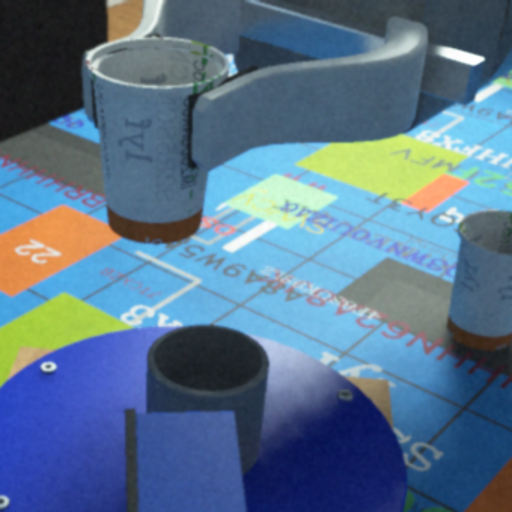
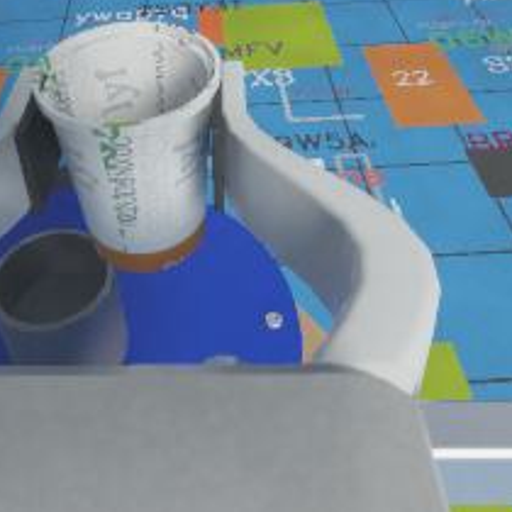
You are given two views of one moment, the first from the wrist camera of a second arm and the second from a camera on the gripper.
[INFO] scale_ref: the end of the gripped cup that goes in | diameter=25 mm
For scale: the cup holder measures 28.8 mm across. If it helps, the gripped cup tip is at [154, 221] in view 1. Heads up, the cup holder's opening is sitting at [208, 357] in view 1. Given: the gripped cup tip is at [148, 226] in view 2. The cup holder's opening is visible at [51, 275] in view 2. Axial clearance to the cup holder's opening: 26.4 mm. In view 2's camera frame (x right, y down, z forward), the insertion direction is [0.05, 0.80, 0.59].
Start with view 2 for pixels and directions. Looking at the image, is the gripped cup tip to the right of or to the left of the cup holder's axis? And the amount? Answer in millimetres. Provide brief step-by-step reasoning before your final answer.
Leading end at [148, 226], cup holder at [51, 275]
Gap along the axis ≈ 26.4 mm
Pushed straight in, it lands at [158, 300]
Its miss has a component of 99.2 px right
Scale that way ≈ 4.07 px/mm
Offset = 99.2 / 4.07 = 24.4 mm
Final answer: Right, 24.4 mm
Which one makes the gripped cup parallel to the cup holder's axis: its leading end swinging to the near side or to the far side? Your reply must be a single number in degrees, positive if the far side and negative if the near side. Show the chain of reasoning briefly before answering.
If it were straight, the gripped cup would be seen about 43° from end-on
It's seen about 43° from end-on
Its tail end leans 43 - 43 = 0°
Final answer: 0
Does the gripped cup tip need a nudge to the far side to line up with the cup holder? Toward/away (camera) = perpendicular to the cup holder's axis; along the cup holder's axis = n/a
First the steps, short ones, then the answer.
View 2: leading end at [148, 226], cup holder at [51, 275]
View 1: leading end at [154, 221], cup holder at [208, 357]
Let g be the gap along the axis, d the offset away from view 2's camera, and s the offset to the right in view 2
s ≈ 24.4 mm
In view 2 it looks 3.2 mm out along the axis: 0.66 g + 0.75 d - 0.08 s = 3.2
In view 1 it looks 35.4 mm out along the axis: 0.81 g - 0.54 d + 0.21 s = 35.4
Solving: g = 26.4 mm, d = -16.4 mm
Final answer: Yes
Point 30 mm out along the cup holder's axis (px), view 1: [214, 258]
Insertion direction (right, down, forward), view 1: [-0.02, 0.76, 0.65]
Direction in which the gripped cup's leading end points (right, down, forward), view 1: [-0.02, 0.76, 0.65]
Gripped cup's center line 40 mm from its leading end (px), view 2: [128, 77]
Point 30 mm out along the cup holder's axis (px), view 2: [28, 191]
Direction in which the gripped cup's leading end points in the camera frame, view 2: [0.05, 0.80, 0.59]
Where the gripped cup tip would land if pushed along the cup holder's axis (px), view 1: [152, 305]
